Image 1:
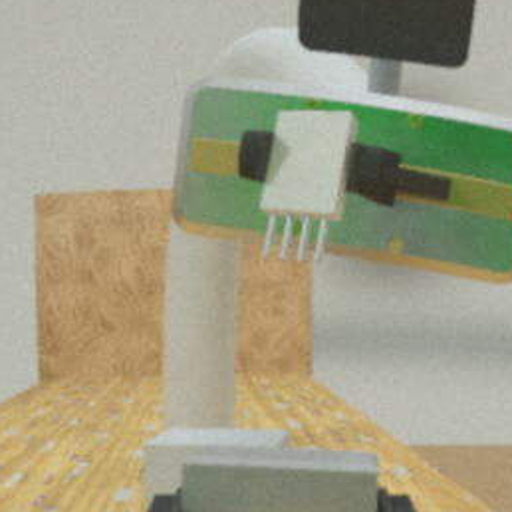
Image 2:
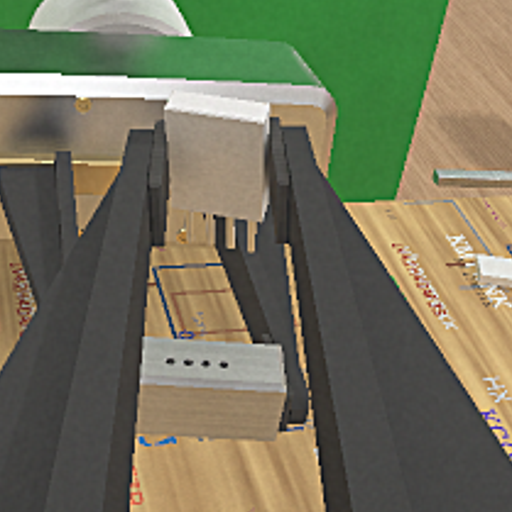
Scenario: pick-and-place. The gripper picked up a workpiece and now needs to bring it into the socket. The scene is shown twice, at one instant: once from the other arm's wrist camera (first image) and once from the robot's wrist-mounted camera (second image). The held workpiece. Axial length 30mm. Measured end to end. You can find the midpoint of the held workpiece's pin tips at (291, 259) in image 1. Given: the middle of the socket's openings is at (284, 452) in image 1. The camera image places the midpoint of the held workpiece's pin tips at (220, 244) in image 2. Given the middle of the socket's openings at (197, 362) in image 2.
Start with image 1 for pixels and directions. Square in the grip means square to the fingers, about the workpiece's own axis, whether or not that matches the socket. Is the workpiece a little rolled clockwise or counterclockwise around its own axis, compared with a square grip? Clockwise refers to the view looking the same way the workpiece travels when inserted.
Clockwise
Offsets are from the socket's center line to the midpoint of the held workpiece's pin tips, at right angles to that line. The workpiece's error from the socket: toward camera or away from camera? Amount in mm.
Away from camera, 8.0 mm.
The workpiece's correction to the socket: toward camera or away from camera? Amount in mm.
Toward camera, 8.0 mm.
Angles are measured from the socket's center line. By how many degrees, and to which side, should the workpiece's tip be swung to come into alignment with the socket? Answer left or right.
9 degrees, right
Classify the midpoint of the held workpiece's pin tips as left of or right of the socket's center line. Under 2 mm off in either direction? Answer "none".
none
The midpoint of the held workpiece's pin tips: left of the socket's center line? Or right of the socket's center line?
Right
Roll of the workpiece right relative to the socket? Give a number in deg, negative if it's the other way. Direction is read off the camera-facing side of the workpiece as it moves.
-15
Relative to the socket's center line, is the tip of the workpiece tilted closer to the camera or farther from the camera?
Closer
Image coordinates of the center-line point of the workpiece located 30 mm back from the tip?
(318, 116)
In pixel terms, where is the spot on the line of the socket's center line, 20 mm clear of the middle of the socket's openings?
(286, 344)
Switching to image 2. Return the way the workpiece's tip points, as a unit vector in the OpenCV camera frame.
[0.02, 0.73, 0.69]
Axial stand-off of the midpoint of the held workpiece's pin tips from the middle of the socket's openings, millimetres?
35.7 mm
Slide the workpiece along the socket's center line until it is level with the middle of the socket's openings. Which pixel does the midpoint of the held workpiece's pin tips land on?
(198, 391)
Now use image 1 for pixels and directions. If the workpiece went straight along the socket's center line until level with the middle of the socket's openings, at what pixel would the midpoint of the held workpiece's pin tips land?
(287, 444)
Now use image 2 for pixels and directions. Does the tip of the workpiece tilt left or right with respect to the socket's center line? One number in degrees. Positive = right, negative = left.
7
